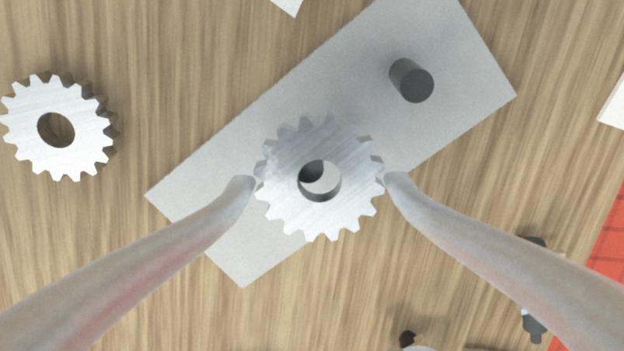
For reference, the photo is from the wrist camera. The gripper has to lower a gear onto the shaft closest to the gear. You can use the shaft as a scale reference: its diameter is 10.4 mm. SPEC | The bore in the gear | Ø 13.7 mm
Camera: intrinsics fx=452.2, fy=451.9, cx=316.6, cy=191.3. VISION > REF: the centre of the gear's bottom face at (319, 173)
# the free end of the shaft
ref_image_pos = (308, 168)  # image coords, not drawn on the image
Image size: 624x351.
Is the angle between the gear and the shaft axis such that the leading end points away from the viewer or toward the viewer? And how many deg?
6 degrees away

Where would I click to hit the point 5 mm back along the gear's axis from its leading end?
(319, 178)

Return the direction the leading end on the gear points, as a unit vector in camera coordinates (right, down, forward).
[0.00, -0.31, 0.95]

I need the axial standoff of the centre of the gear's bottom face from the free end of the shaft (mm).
4.1

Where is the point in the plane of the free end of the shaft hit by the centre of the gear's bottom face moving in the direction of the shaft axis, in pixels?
(319, 169)

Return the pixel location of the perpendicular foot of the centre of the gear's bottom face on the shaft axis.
(307, 173)

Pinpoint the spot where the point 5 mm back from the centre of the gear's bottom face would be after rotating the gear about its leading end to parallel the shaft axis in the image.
(319, 179)
